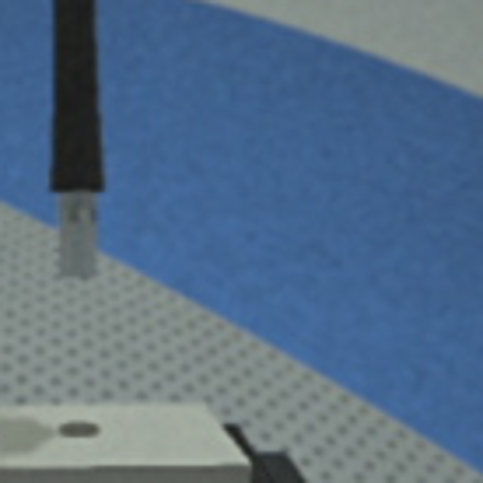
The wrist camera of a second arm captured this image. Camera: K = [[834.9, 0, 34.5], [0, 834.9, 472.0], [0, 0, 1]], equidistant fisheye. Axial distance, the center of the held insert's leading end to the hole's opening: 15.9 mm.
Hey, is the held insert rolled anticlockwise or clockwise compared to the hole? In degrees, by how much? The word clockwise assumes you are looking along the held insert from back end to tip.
Can't tell exactly from this view: somewhere between 6° clockwise and 23° anticlockwise. A closer look or another angle would help.
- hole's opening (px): (78, 429)
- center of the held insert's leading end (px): (77, 276)
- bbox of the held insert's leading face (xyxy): [59, 274, 96, 278]
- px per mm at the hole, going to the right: 9.6
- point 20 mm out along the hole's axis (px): (77, 235)
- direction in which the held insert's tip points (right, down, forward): [0.02, 0.95, 0.31]
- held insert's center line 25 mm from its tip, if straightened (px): (74, 29)
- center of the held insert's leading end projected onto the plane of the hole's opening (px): (78, 429)
